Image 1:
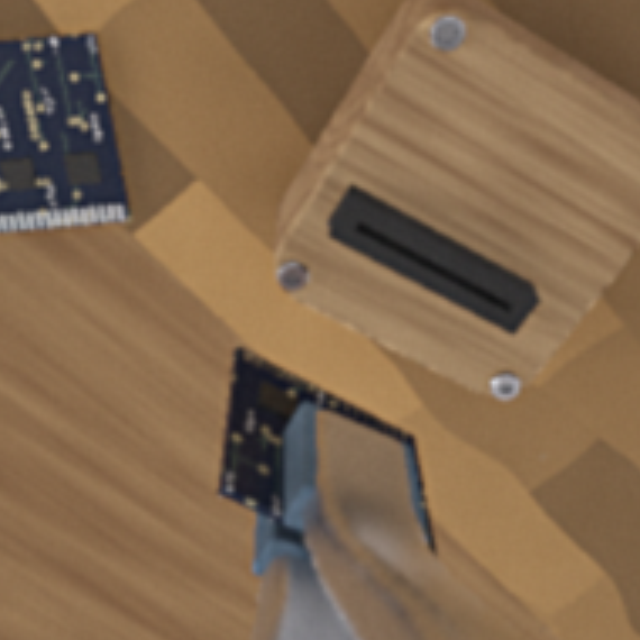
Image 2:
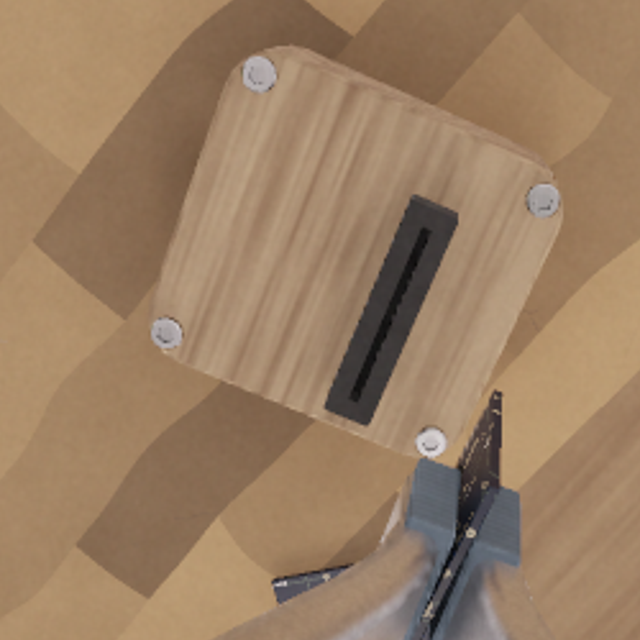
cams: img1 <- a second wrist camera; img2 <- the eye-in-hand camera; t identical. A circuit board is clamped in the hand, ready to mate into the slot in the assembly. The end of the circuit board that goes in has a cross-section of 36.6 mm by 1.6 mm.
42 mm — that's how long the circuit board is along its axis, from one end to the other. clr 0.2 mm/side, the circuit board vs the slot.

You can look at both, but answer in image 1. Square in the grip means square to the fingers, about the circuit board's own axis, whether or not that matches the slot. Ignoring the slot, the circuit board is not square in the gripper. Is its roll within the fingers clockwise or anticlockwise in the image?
Clockwise

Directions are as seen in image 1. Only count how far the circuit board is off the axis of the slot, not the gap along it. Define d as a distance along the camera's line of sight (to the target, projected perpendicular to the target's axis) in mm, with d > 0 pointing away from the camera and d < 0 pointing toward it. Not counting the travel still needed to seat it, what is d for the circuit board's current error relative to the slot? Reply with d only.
6.3

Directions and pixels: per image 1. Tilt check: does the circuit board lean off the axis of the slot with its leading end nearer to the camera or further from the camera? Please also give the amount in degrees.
2° further
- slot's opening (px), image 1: [436, 268]
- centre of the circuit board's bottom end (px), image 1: [326, 394]
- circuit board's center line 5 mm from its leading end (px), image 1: [326, 408]
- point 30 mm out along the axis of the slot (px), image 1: [455, 344]
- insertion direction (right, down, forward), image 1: [-0.03, -0.47, 0.88]
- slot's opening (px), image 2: [388, 317]
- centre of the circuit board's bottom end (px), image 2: [452, 480]
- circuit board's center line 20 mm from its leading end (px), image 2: [446, 529]
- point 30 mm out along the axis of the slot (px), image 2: [379, 364]
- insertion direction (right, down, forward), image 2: [0.03, -0.37, 0.93]
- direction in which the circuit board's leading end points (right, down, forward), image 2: [0.08, -0.37, 0.93]
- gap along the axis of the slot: 30.1 mm
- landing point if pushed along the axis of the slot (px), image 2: [453, 421]
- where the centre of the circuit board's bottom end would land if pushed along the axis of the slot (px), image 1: [323, 312]
